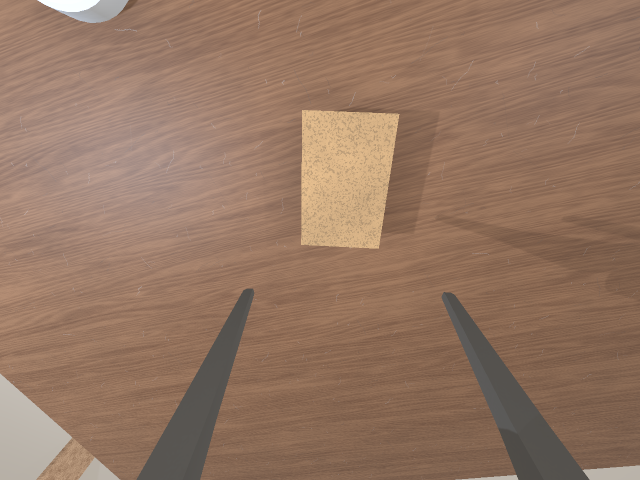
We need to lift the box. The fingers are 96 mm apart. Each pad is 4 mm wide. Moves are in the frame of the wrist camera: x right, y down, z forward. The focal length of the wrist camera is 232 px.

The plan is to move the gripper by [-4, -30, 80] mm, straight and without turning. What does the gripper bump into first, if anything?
Nothing
